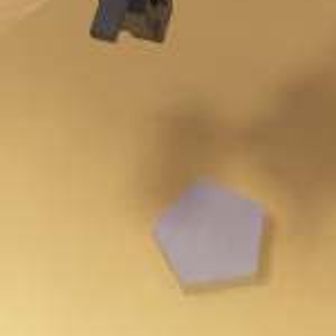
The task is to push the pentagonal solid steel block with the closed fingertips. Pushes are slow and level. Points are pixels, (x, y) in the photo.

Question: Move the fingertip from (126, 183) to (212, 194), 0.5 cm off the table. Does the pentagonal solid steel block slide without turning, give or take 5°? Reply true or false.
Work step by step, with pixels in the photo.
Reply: In the photo, it goes mostly right.
The center of mass is at (211, 238).
The push's line passes above the center of mass.
Pushing right, above the center of mass, turns it clockwise.
Answer: false
